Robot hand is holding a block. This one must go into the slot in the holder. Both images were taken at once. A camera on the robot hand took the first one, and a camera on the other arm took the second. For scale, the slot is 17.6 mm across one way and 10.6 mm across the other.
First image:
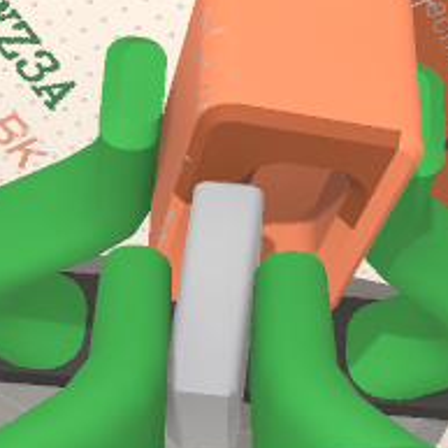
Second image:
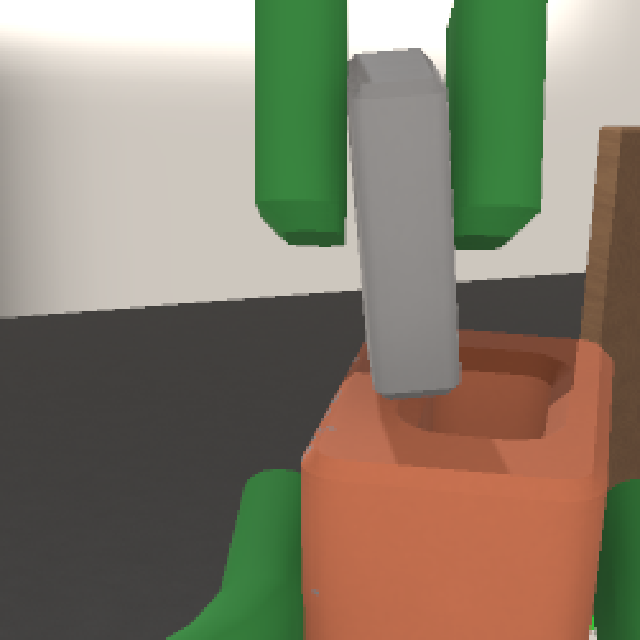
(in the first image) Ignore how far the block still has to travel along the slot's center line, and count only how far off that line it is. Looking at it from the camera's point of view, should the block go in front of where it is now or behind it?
behind
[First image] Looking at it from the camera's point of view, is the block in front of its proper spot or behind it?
front
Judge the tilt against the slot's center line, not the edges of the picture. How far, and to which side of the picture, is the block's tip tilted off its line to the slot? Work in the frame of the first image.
6° to the right
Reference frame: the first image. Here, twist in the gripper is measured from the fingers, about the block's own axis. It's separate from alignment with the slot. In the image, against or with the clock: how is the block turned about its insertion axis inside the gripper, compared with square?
against the clock
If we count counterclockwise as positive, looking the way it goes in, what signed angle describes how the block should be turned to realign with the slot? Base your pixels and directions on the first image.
-13°
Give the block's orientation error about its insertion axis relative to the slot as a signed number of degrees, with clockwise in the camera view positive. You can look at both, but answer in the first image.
-13°
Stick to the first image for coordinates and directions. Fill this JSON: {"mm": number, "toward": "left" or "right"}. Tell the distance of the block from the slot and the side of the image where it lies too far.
{"mm": 6.3, "toward": "left"}
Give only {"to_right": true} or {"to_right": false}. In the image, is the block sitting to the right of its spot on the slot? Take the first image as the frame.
{"to_right": false}
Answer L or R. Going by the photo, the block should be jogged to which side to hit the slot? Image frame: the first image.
R
